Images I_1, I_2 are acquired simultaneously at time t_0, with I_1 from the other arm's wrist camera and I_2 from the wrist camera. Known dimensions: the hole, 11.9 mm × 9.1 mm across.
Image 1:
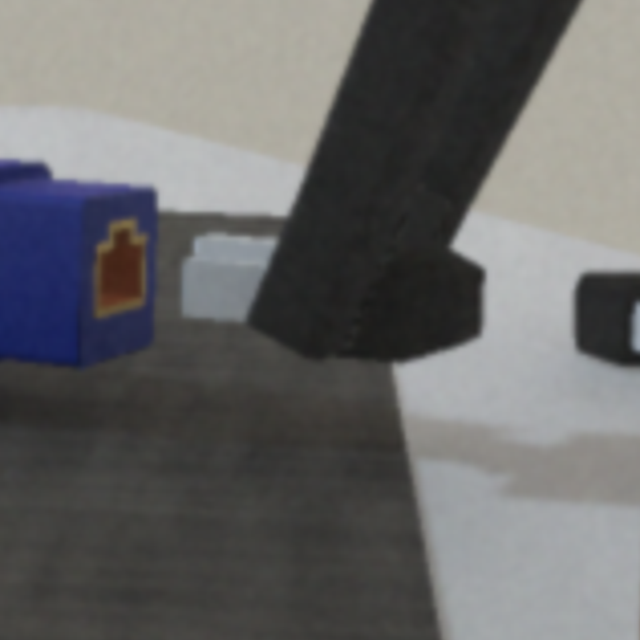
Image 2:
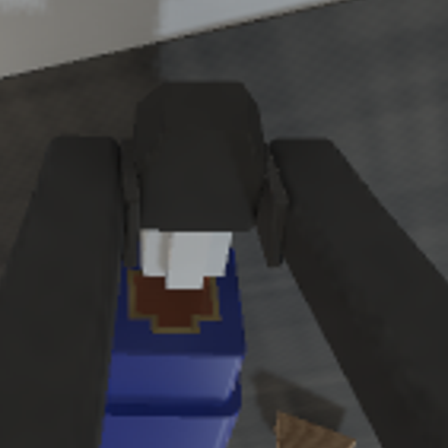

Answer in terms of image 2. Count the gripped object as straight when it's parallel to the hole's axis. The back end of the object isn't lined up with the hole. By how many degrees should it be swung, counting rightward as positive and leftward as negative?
+2°
